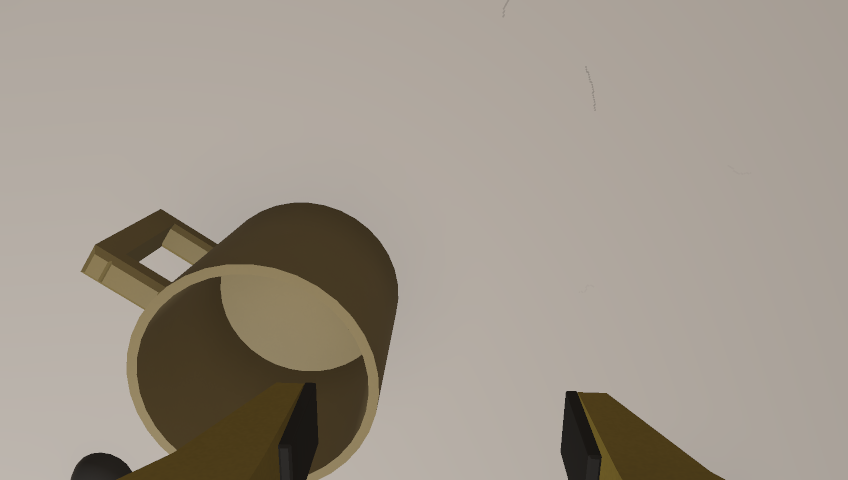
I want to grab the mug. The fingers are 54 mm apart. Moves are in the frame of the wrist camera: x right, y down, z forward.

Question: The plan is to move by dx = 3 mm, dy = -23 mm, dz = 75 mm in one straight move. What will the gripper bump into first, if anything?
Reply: The mug

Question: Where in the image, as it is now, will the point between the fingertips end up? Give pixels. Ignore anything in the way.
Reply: (442, 287)

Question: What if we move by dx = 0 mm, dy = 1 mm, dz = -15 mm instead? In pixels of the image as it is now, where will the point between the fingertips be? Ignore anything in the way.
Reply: (441, 443)

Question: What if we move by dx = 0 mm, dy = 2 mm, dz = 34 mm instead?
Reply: (436, 388)

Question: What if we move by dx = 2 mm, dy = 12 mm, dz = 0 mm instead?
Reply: (449, 472)
